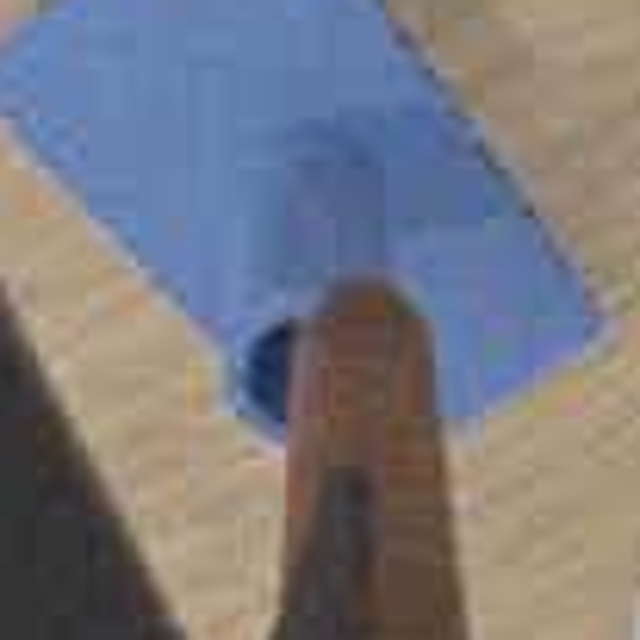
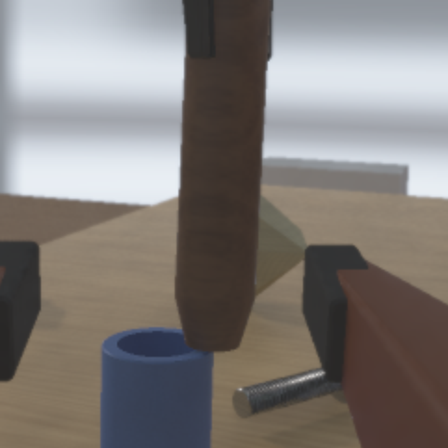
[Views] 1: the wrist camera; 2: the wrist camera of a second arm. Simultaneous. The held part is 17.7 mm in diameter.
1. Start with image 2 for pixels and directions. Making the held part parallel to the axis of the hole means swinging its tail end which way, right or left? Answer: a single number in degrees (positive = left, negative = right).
1
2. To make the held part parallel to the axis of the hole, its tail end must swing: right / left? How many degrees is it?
1° left
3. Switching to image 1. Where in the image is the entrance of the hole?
(310, 376)
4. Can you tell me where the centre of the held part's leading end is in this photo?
(362, 314)
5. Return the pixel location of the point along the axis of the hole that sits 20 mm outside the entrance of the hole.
(307, 451)
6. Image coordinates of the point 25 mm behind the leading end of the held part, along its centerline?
(365, 401)
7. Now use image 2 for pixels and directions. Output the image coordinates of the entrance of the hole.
(158, 343)
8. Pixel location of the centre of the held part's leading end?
(212, 343)
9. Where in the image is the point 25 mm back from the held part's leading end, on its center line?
(217, 231)
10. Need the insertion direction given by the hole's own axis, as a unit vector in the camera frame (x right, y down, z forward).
[-0.03, 0.99, 0.11]
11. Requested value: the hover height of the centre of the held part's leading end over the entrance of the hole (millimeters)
0.3
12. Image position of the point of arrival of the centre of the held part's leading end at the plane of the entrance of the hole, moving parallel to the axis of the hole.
(212, 344)
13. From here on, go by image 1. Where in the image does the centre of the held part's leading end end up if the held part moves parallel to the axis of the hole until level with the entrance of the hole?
(362, 313)
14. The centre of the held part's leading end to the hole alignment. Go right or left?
Left
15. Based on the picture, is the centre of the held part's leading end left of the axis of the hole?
No
